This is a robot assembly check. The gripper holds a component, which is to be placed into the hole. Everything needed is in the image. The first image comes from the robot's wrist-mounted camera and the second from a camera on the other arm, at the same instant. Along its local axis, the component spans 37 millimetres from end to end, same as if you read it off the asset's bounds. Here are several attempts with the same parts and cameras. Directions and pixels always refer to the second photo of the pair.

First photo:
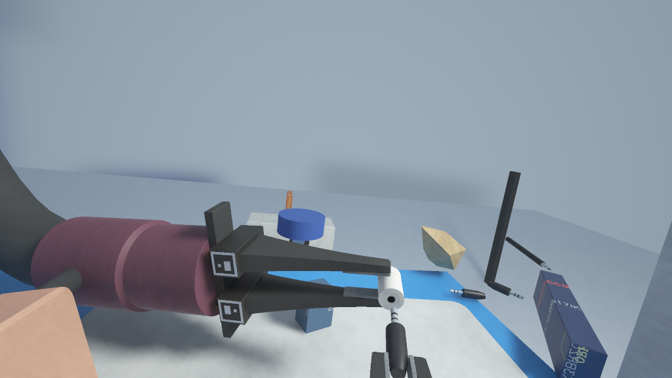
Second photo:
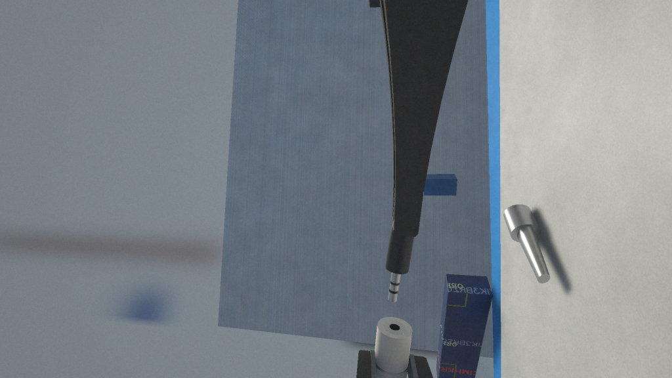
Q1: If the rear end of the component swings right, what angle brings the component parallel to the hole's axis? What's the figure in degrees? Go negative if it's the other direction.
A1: -2.2
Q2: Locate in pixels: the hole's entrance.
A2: (394, 327)
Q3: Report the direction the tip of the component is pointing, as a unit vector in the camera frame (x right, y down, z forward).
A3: [-0.10, 0.97, 0.20]
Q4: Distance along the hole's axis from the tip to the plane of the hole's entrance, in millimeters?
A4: 10.9 mm

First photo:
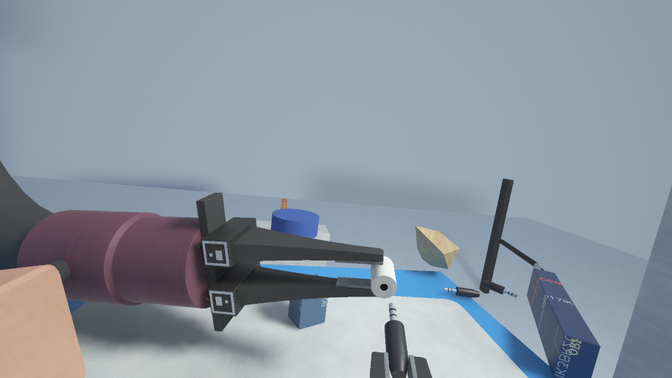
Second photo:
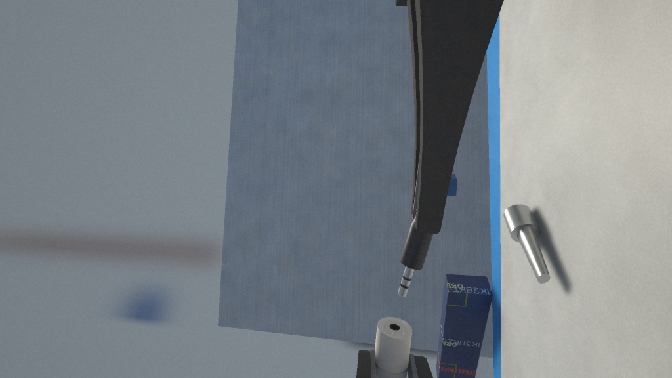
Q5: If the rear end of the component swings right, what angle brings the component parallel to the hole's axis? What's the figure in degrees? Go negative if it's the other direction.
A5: -9.6
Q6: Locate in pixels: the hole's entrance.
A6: (394, 327)
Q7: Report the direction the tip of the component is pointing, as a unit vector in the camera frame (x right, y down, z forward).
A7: [-0.23, 0.95, 0.19]
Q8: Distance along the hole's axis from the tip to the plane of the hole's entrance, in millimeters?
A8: 12.2 mm

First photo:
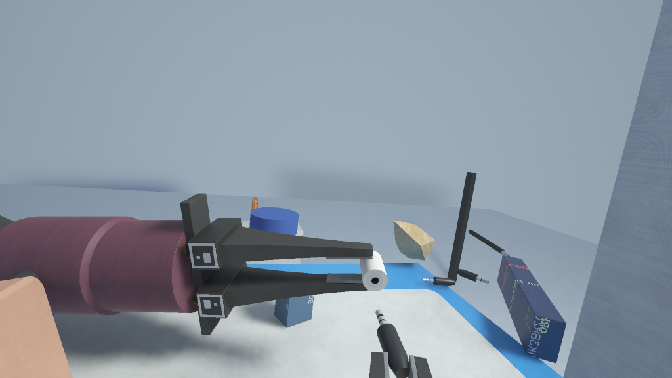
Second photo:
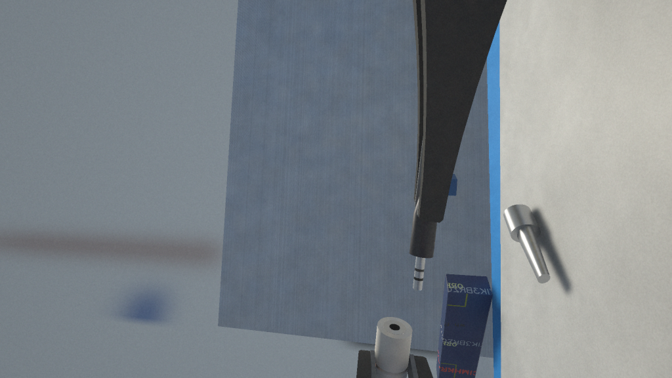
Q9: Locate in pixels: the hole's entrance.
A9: (394, 327)
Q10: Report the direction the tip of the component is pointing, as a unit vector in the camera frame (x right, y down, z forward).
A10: [-0.09, 0.99, 0.06]
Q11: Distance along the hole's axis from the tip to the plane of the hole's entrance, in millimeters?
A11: 17.3 mm

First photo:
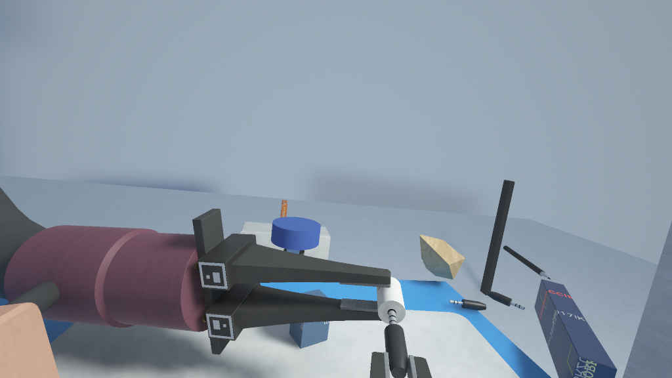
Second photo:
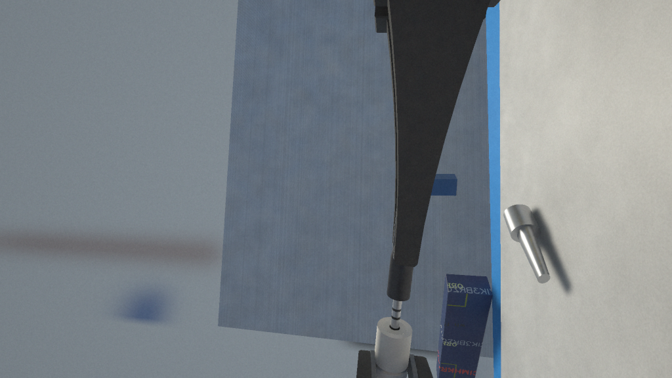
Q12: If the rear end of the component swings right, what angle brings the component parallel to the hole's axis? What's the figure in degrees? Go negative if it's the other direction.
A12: 0.0
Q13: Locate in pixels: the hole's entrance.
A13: (394, 327)
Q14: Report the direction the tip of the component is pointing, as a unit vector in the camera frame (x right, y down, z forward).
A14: [-0.07, 0.98, 0.18]
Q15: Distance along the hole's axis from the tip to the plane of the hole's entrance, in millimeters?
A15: 0.2 mm
